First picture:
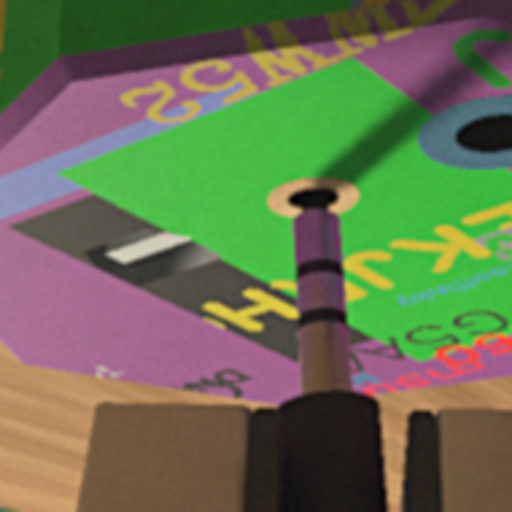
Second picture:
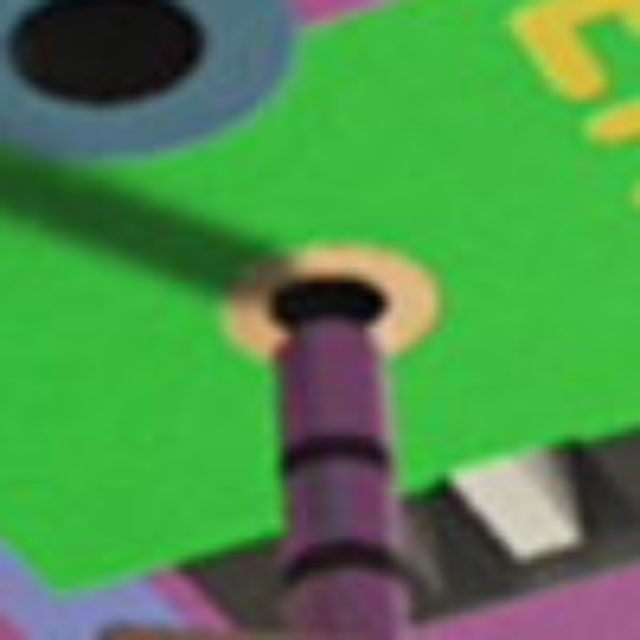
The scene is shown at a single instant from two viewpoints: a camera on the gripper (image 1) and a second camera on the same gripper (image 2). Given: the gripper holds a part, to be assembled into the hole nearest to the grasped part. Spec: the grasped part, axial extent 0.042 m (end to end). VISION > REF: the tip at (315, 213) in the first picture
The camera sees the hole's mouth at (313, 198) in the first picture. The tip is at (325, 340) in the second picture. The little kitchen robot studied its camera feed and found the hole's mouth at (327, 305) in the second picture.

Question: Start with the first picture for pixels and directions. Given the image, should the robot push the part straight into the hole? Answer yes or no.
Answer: Yes. It's lined up and straight, so slide it straight in.
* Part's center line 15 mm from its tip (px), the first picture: (329, 423)
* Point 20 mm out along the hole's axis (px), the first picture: (332, 482)
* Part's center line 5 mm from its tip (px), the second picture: (336, 486)
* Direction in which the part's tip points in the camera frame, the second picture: [-0.05, -0.68, 0.73]
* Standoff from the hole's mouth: 1.3 mm
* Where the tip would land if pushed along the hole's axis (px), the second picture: (322, 303)
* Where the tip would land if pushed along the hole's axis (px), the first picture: (314, 197)
